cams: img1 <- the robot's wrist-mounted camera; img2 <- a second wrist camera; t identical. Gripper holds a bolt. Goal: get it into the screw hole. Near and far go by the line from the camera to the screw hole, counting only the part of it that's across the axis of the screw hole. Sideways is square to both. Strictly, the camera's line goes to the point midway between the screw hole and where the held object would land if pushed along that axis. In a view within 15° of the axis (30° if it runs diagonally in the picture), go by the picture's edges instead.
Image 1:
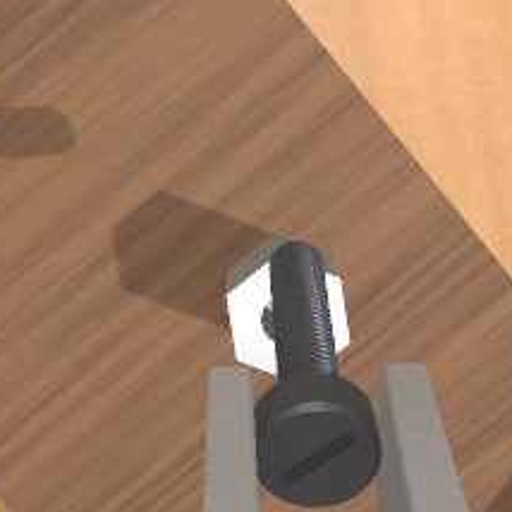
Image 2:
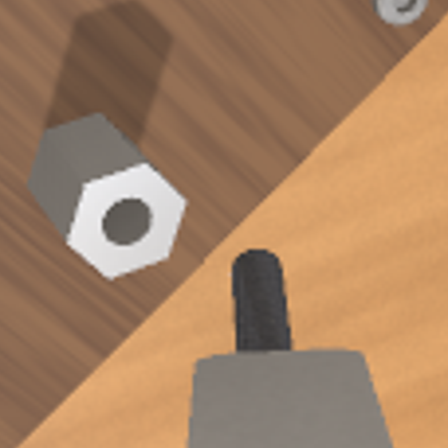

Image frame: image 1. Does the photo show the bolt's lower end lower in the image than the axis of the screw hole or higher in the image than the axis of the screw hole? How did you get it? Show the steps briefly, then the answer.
Tip at (295, 263), screw hole at (288, 319)
Gap along the axis ≈ 11.6 mm
Pushed straight in, it lands at (290, 240)
Its miss has a component of 78.8 px toward the top of the picture
Scale that way ≈ 12.61 px/mm
Offset = 78.8 / 12.61 = 6.2 mm
Final answer: Higher
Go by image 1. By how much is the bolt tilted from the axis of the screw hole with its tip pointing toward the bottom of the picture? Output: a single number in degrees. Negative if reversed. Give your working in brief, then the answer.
Tip at (295, 263)
20 mm back along its center line: (313, 428)
If it were straight, that would be at (307, 316)
The difference has a component of 116.4 px toward the bottom of the picture
At about 16.49 px/mm, that's 116.4 / 16.49 = 7.1 mm
Its back end leans asin(7.1 / 20) = 21° that way, so its tip points toward the top of the picture
Final answer: -21
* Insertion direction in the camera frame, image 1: [0.02, -0.05, 1.00]
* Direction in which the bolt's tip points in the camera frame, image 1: [0.00, -0.40, 0.91]
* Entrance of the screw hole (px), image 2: (127, 221)
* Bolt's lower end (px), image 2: (256, 270)
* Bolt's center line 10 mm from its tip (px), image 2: (263, 339)
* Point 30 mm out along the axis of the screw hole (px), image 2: (280, 407)
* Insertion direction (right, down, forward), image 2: [-0.35, -0.35, 0.87]
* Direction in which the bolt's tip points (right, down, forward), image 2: [0.00, -0.40, 0.91]
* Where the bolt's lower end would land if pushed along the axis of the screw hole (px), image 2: (199, 209)
